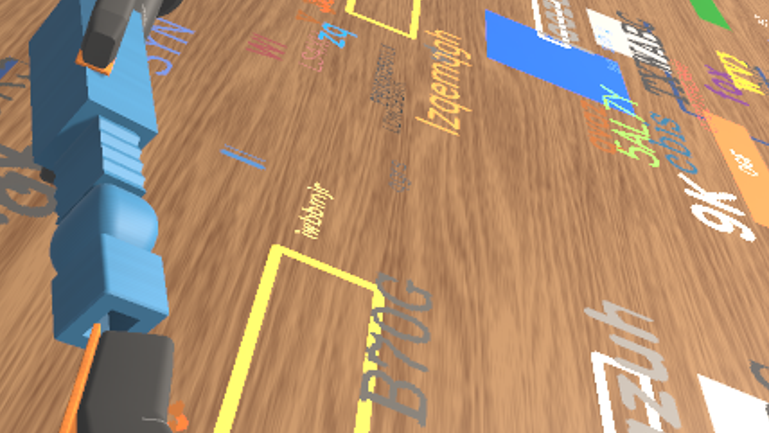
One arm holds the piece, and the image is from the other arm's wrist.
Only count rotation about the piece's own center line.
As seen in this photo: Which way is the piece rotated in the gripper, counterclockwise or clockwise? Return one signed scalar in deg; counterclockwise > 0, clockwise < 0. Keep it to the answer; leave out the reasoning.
-19
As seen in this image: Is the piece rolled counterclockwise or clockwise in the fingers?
clockwise
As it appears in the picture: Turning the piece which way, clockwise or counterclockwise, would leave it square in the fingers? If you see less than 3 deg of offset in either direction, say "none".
counterclockwise
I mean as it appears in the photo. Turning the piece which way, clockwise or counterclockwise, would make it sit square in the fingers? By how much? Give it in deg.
19 deg counterclockwise
